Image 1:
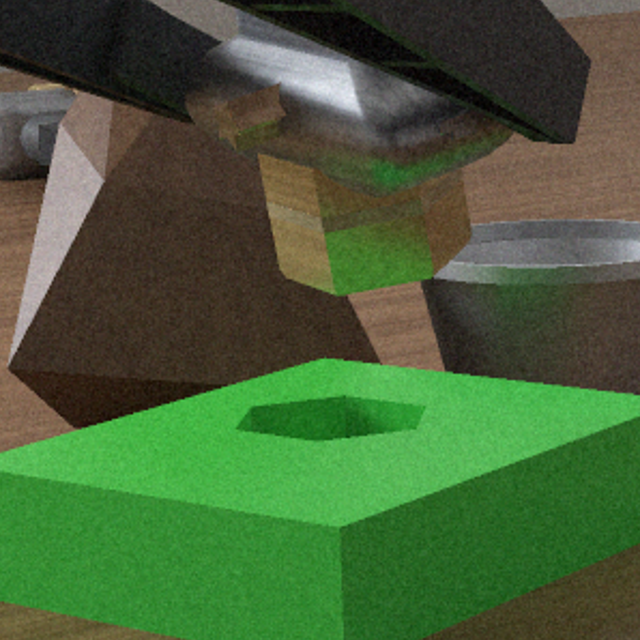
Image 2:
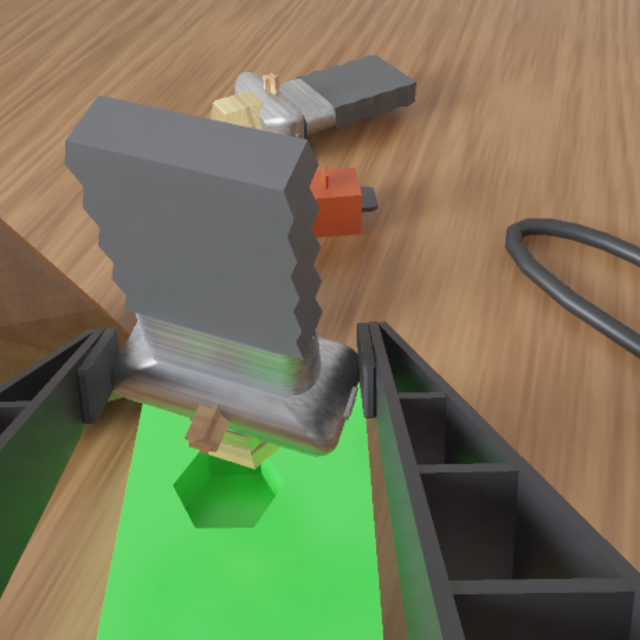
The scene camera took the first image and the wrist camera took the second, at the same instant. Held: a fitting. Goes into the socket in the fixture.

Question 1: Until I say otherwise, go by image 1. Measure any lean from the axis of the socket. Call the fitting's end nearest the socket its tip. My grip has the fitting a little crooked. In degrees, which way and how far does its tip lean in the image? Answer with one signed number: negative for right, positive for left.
-8°
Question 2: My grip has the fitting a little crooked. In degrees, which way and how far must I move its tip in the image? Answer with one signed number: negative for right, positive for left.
8°
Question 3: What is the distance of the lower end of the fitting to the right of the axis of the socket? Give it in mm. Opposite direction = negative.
5.2
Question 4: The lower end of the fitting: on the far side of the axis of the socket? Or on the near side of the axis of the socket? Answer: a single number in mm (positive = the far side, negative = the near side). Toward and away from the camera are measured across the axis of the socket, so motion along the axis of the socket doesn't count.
-0.7
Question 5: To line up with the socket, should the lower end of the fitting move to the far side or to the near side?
Far side
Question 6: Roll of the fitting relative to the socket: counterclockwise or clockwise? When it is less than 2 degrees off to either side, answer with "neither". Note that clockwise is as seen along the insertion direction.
Clockwise
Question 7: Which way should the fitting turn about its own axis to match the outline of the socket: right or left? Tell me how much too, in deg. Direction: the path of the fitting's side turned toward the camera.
Right, 19 degrees
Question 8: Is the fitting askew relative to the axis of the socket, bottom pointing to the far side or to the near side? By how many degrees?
Far side, 10 degrees
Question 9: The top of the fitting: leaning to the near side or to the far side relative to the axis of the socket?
Near side
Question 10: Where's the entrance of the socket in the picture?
(331, 417)
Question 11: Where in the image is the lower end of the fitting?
(377, 260)
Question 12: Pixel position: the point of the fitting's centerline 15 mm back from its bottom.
(352, 119)
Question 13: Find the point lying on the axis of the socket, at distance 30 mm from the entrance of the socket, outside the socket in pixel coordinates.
(321, 124)
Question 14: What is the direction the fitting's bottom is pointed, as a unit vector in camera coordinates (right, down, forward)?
[0.19, 0.94, 0.29]
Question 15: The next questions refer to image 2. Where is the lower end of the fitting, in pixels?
(246, 418)
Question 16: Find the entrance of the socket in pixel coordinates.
(228, 484)
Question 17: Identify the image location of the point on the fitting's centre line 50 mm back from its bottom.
(208, 244)
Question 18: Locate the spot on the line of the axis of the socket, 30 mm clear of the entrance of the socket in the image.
(210, 378)
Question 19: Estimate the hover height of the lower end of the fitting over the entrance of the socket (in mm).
16.2 mm
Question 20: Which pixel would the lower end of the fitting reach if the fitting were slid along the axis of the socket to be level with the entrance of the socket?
(253, 472)
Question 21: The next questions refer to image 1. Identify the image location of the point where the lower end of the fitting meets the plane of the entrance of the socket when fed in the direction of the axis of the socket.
(382, 417)
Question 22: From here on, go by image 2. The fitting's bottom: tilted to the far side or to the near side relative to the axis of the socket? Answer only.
Far side
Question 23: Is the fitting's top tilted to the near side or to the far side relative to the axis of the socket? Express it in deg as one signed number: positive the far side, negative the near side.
-13
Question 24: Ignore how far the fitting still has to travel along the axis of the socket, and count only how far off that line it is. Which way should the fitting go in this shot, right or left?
It should go left.
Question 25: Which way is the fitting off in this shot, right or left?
It's off to the right.
